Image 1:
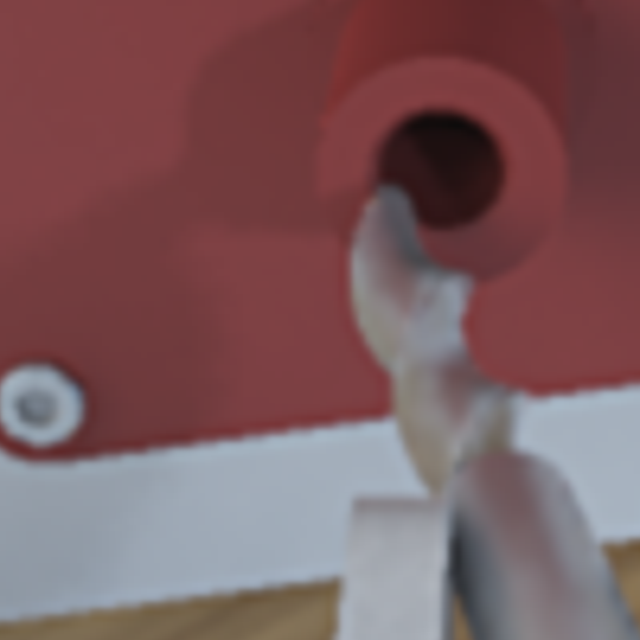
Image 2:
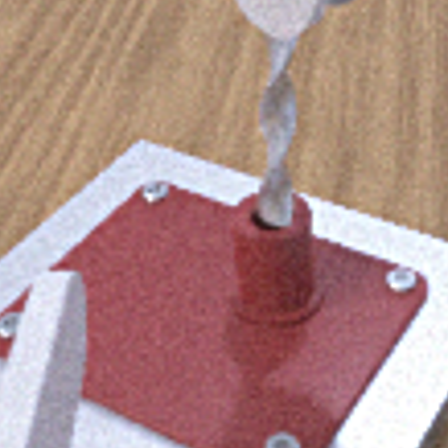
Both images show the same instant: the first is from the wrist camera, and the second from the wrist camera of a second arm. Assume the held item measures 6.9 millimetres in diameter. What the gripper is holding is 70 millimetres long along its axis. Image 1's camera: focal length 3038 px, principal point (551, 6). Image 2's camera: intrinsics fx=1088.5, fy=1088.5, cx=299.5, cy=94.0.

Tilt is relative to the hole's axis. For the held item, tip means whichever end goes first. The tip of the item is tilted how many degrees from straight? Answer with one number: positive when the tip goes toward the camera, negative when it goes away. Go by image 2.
+11°
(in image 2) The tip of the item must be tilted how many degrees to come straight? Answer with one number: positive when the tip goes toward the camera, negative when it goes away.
-11°
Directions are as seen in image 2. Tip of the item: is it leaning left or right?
Left.
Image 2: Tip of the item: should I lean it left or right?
Right.
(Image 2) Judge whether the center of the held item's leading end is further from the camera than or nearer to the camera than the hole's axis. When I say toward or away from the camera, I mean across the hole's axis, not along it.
Nearer
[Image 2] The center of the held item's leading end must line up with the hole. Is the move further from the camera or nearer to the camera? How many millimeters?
Further, 4.3 mm
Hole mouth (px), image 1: (441, 175)
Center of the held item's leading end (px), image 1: (390, 240)
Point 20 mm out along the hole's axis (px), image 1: (425, 319)
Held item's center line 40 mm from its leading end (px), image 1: (509, 526)
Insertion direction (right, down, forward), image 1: [0.01, -0.33, 0.94]
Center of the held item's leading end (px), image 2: (274, 219)
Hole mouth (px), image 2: (271, 214)
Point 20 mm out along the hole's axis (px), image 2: (266, 126)
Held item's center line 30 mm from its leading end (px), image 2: (279, 64)
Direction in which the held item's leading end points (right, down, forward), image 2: [-0.04, 0.93, 0.38]
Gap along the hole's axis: 2.4 mm
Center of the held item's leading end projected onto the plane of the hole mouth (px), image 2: (274, 229)
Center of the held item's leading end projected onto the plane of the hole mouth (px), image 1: (393, 224)
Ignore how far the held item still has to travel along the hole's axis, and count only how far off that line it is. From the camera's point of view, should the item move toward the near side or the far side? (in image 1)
Toward the near side.
